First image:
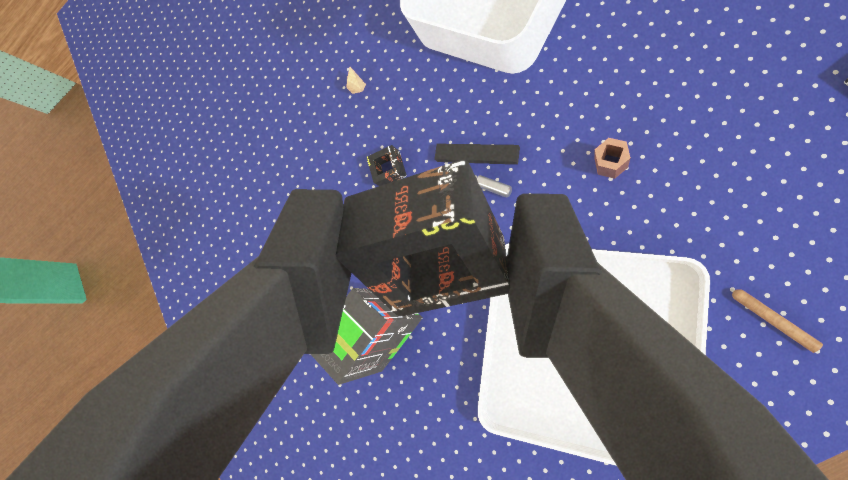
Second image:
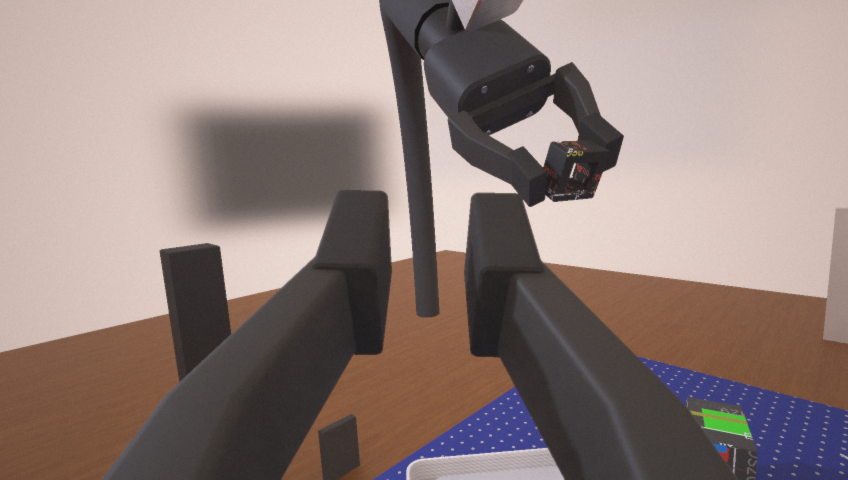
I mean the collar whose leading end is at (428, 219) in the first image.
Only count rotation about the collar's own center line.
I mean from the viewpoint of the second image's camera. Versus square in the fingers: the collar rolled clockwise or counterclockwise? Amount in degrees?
24 deg clockwise
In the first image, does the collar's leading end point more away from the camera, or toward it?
away
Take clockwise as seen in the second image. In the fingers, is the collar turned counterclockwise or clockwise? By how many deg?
24 deg clockwise
